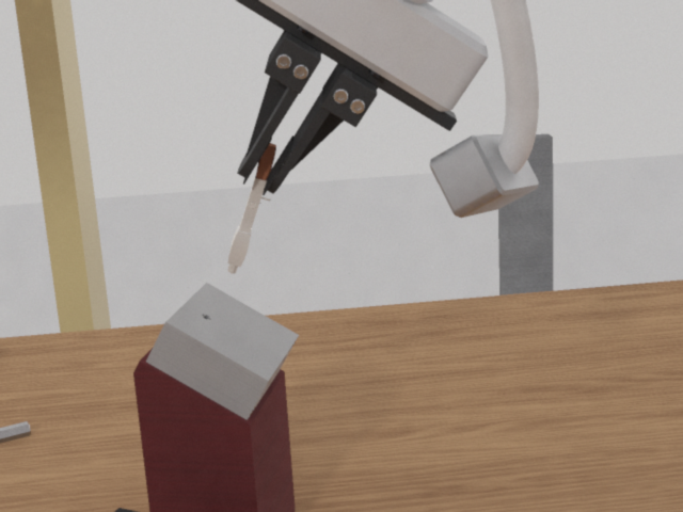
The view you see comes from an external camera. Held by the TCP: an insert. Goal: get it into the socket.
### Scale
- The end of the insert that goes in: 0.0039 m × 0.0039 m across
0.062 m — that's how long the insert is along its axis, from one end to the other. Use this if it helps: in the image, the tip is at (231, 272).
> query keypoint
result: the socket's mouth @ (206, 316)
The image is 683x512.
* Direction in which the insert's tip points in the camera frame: [-0.31, 0.89, 0.33]

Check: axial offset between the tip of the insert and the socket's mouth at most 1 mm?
No
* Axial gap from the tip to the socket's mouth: 25.9 mm
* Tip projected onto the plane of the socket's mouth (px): (207, 318)
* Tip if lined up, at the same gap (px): (230, 270)

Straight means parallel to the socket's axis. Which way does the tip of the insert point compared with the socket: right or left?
Right

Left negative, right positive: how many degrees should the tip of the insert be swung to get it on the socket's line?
-9.1°

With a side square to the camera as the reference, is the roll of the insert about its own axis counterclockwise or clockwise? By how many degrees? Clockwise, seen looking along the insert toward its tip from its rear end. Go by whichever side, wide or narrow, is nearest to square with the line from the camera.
Hard to tell from this view: somewhere between 4.0 degrees clockwise and 53.0 degrees counterclockwise. A closer look or another angle would help.

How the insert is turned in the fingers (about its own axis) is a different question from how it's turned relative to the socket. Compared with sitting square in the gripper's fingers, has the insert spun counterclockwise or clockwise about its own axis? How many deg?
Unclear from this view: probably between 17.0 degrees clockwise and 40.0 degrees counterclockwise. A closer look or another angle would help.

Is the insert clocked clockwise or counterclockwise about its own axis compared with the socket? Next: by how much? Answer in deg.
Can't tell exactly from this view: probably between 1.0 degrees clockwise and 56.0 degrees counterclockwise. A closer look or another angle would help.

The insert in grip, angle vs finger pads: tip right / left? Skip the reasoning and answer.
Right

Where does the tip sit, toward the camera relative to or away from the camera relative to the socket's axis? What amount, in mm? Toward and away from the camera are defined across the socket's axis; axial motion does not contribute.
1.5 mm toward

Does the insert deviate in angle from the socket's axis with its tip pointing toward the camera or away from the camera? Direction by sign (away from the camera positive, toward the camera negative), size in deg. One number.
-1.2
